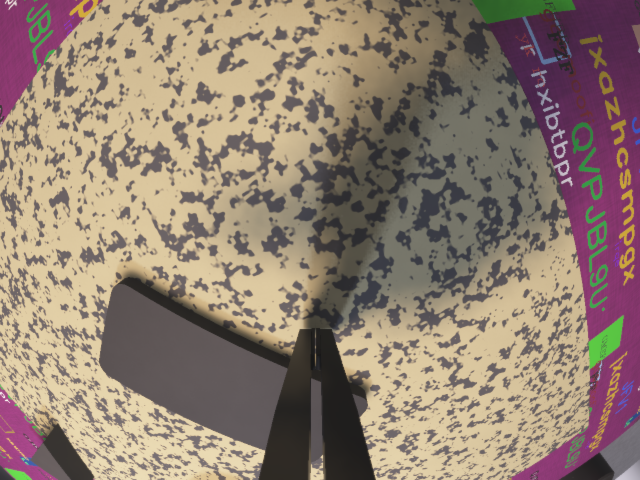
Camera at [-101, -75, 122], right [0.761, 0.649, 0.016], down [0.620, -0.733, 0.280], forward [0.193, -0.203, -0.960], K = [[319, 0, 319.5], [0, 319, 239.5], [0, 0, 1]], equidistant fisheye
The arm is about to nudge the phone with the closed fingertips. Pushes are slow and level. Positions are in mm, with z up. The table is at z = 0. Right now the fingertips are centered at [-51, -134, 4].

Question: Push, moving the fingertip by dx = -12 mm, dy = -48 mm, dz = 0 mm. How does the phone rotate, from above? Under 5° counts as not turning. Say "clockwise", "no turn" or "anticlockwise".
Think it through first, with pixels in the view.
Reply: The push goes from [315, 335] to [235, 380].
In the view, it goes mostly left.
The center of mass is at [223, 388].
The push's line passes through the center of mass.
Pushing left, through the center of mass, slides it with almost no turn.
Answer: no turn
